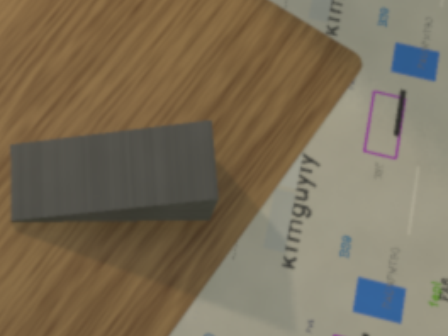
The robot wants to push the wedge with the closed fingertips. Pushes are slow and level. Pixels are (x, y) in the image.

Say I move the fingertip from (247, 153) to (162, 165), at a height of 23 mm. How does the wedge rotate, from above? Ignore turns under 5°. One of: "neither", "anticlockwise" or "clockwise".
neither
